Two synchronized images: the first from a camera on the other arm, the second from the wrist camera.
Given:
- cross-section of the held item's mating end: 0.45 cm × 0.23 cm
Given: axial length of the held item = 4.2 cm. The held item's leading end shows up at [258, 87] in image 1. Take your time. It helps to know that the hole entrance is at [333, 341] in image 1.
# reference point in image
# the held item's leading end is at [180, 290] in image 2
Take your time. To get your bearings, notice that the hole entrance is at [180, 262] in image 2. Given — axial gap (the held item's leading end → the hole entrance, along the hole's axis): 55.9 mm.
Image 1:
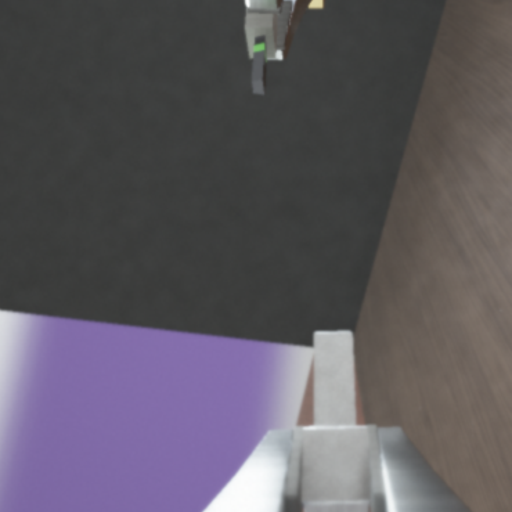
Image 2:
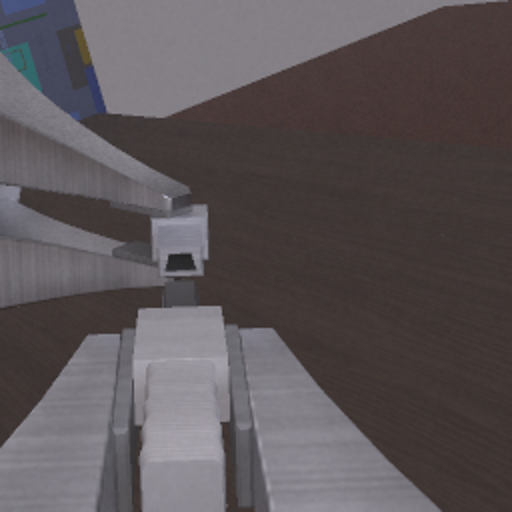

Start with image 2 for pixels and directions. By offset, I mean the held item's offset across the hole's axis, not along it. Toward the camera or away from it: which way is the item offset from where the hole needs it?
Toward
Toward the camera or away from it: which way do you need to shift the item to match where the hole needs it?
Away
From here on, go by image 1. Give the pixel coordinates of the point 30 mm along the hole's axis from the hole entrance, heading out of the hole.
[330, 186]
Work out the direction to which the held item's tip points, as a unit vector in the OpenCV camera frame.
[0.02, 0.83, -0.56]
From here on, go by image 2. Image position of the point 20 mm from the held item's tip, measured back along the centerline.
[181, 362]
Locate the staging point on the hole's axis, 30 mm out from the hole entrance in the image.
[181, 326]
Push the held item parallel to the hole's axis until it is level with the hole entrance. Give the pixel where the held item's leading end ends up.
[178, 183]
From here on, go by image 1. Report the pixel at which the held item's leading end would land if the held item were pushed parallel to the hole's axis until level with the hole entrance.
[240, 344]
